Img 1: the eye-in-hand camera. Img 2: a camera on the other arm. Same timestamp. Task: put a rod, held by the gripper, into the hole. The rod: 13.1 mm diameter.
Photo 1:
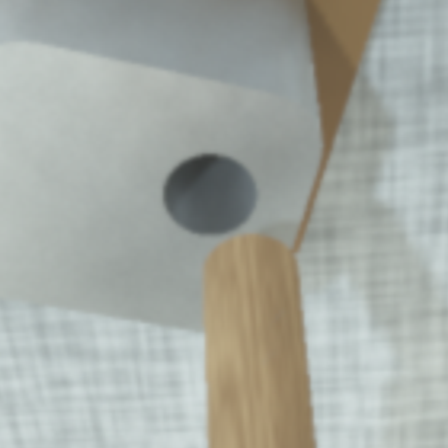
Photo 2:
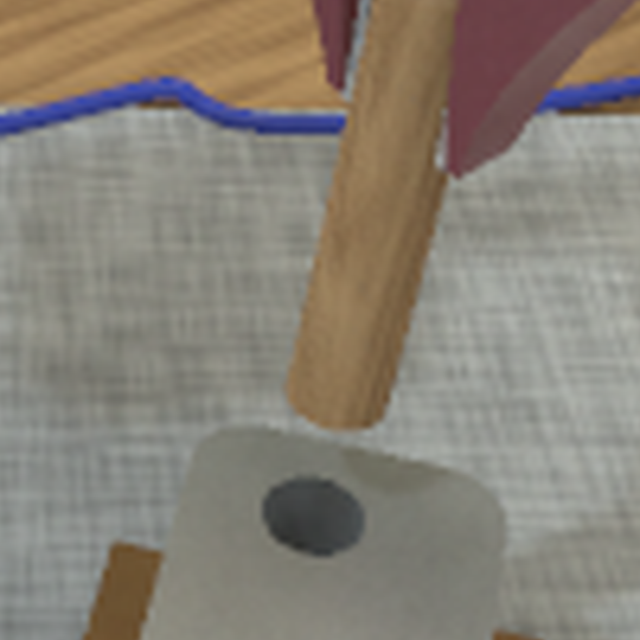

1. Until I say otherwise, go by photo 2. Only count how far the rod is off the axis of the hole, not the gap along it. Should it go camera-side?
Yes.
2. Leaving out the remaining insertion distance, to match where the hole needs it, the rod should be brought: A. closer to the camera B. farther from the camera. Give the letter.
A
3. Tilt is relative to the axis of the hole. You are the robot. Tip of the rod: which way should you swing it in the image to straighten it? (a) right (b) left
a
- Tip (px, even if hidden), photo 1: (250, 265)
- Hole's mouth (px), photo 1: (210, 195)
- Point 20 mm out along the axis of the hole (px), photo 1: (212, 282)
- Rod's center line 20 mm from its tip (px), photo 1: (256, 366)
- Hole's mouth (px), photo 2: (313, 515)
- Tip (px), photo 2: (334, 404)
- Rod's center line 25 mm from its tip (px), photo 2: (370, 258)
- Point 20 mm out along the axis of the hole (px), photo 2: (336, 407)
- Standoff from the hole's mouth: 15.2 mm
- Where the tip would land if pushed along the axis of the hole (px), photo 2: (317, 485)
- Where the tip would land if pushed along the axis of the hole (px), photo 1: (247, 201)
